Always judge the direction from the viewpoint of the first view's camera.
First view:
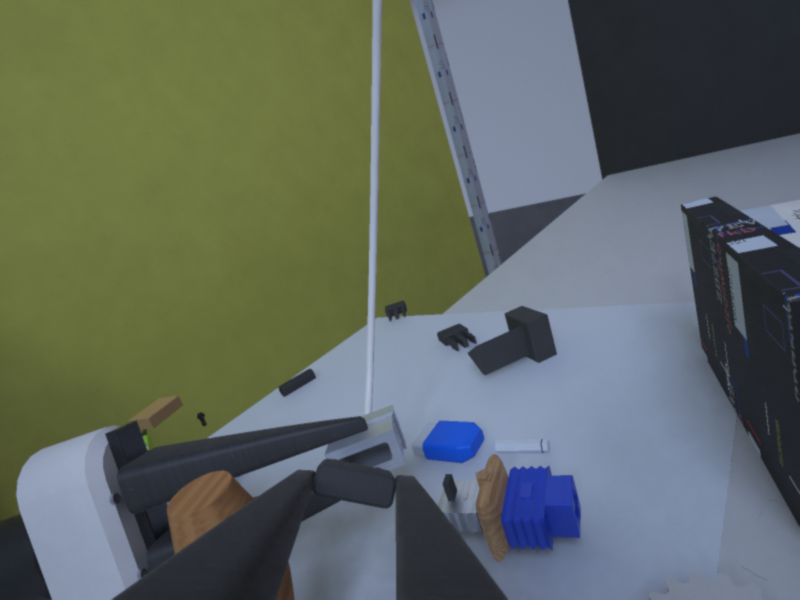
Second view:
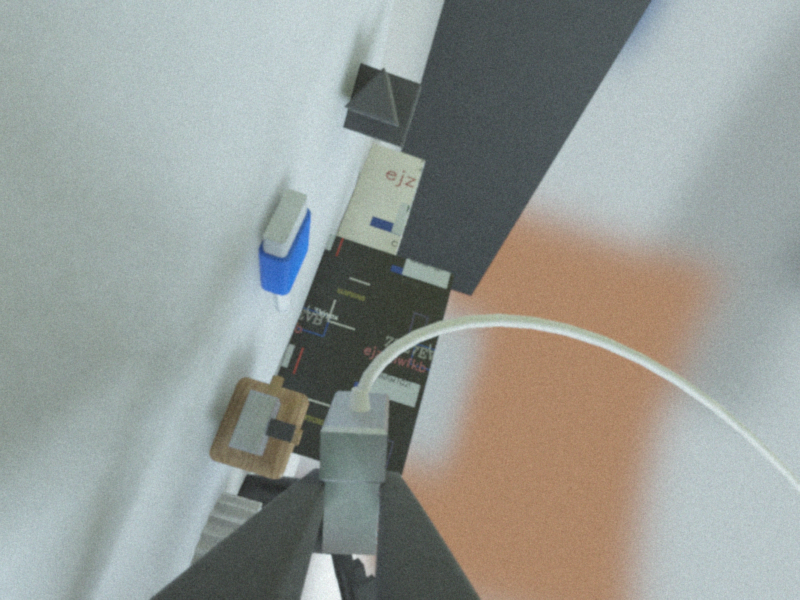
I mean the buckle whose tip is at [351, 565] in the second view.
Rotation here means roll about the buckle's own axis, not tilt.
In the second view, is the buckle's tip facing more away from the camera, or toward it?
Toward
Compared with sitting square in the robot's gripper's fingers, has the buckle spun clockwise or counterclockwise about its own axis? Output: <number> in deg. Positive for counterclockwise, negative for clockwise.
-8
